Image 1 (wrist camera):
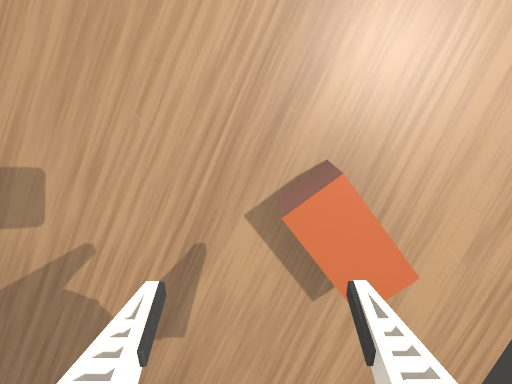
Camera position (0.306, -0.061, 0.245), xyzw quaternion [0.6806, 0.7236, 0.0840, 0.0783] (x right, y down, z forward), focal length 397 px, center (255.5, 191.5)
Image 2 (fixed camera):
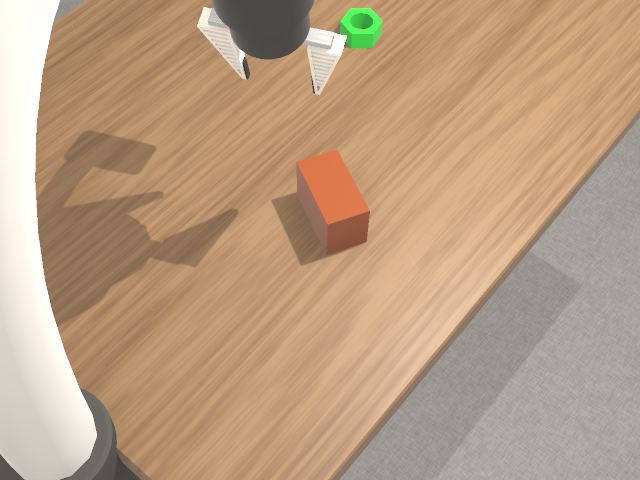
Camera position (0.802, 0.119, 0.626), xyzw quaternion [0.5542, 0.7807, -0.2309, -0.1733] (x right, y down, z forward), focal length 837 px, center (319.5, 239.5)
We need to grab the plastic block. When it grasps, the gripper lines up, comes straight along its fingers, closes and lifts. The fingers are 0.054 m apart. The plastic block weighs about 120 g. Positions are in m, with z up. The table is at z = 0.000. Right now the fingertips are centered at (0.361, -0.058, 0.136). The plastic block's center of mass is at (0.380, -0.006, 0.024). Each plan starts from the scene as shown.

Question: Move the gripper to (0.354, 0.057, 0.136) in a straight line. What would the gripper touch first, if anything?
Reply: Nothing

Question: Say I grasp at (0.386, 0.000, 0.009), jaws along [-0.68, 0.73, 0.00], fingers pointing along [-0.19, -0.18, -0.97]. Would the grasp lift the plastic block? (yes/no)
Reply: yes

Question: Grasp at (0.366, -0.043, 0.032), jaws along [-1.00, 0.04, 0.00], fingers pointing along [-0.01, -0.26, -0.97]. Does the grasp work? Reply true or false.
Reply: false

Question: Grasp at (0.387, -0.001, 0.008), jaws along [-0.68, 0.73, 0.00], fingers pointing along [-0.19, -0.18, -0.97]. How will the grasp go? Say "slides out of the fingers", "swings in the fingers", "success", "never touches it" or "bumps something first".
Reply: success

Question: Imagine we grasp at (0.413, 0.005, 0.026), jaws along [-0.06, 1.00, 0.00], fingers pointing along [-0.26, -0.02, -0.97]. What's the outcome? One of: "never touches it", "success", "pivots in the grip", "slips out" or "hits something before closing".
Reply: slips out

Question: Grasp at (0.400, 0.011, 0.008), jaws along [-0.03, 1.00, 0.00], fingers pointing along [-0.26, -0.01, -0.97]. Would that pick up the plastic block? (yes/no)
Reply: no

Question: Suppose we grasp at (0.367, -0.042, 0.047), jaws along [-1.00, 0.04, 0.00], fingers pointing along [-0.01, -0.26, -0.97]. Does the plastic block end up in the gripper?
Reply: No.

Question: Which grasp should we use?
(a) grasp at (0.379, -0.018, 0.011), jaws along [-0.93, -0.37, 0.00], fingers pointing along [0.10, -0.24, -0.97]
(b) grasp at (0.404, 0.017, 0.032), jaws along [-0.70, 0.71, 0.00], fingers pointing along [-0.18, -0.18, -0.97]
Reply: (b)

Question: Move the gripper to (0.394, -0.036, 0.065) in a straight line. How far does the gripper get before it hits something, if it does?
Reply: All the way

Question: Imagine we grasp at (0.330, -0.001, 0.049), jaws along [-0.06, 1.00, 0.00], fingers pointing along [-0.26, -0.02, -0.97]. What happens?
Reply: The fingers miss it, and close on air.

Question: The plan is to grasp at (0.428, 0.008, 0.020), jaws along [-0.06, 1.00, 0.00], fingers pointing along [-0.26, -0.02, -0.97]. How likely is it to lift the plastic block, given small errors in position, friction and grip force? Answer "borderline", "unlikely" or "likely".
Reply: unlikely

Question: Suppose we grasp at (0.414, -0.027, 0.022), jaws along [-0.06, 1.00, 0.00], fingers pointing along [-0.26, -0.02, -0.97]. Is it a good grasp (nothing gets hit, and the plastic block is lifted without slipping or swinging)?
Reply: No.
